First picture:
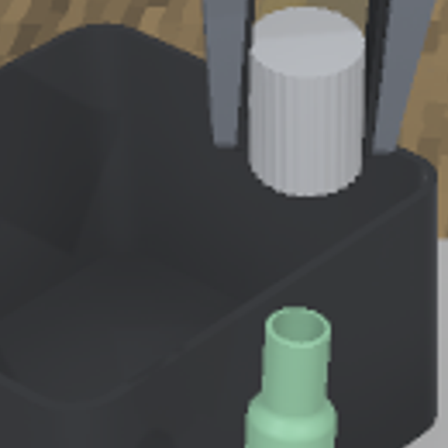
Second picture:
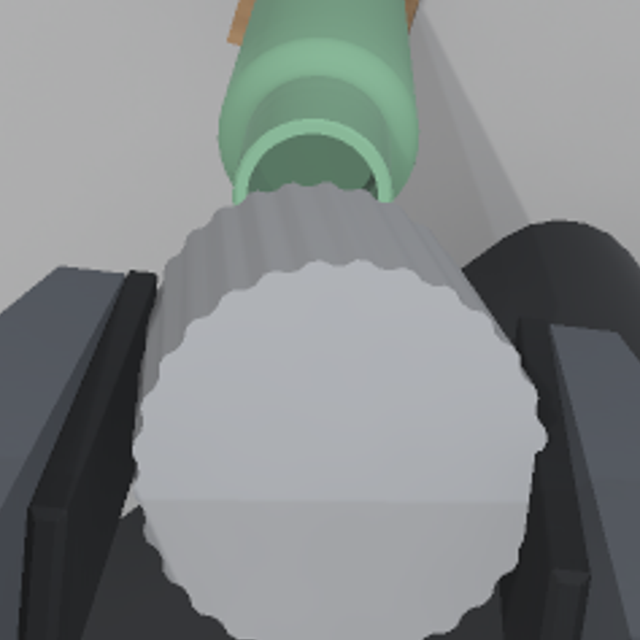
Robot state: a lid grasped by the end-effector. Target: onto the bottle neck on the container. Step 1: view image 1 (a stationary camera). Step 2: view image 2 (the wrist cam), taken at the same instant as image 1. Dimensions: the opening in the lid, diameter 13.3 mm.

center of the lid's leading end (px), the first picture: (306, 160)
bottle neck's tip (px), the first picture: (298, 326)
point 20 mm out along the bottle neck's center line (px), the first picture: (305, 229)
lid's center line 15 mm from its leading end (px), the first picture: (306, 85)
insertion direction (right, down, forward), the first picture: [-0.11, 0.69, 0.72]
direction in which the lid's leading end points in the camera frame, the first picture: [-0.06, 0.60, 0.80]
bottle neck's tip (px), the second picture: (312, 197)
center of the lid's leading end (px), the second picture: (310, 347)
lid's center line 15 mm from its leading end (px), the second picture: (328, 416)
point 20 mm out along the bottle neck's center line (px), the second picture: (304, 279)
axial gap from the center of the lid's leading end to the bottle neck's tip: 33.5 mm
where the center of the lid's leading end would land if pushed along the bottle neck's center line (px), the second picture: (322, 195)
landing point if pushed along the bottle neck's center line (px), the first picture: (294, 326)
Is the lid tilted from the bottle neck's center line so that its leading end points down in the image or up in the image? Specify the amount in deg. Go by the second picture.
down, 6°
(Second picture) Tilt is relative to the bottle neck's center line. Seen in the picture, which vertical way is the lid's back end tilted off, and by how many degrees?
Up, 6°
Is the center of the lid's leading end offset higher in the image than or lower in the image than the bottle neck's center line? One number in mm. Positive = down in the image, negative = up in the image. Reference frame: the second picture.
-0.2
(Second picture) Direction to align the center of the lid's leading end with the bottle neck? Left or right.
left
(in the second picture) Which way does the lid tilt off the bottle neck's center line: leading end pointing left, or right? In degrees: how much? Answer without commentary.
left, 5°
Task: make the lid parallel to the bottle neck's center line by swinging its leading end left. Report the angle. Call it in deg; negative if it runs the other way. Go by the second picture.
-5
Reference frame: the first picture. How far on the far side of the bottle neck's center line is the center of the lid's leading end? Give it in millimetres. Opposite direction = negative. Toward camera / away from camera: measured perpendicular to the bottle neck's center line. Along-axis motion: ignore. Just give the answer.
-0.3
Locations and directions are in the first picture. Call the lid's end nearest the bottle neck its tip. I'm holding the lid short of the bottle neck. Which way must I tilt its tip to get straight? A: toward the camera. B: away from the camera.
A
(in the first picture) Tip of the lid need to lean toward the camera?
Yes
